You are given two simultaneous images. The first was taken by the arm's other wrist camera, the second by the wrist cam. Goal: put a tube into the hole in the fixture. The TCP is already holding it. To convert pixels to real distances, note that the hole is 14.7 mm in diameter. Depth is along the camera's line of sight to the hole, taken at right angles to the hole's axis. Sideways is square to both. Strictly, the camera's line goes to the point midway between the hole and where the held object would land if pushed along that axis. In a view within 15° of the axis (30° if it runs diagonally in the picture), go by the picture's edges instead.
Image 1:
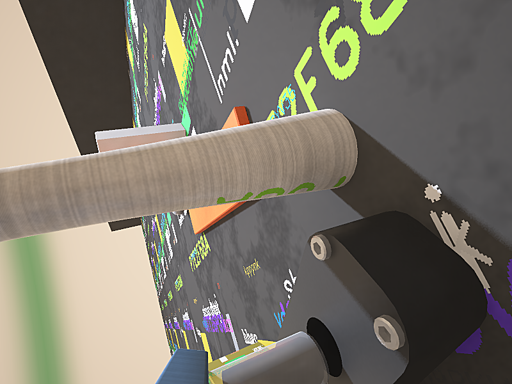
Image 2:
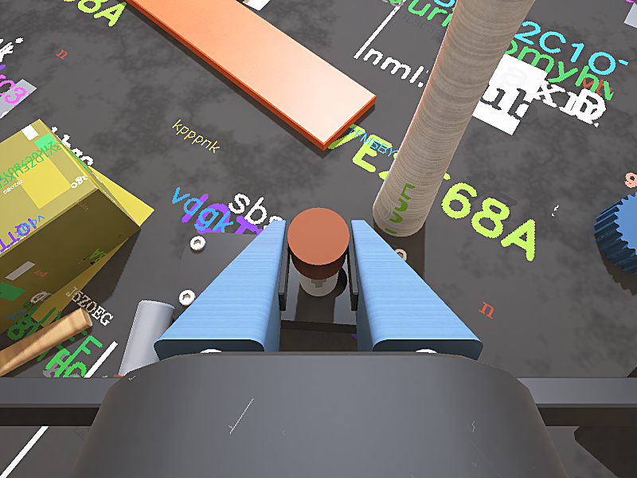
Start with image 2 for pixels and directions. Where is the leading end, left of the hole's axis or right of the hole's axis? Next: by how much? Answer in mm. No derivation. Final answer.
Left, 3.5 mm
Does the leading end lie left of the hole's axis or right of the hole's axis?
Left
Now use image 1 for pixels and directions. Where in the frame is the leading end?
(314, 357)
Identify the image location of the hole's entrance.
(323, 346)
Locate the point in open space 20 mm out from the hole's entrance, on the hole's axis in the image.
(252, 379)
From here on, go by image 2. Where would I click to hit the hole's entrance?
(327, 279)
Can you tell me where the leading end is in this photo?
(318, 278)
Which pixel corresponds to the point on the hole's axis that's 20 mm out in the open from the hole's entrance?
(329, 263)
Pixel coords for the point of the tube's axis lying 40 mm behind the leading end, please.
(318, 238)
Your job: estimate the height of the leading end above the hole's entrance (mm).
2.1 mm
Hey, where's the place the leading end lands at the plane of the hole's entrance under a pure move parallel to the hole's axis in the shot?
(318, 280)
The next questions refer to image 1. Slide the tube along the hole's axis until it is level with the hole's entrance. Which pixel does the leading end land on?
(320, 353)
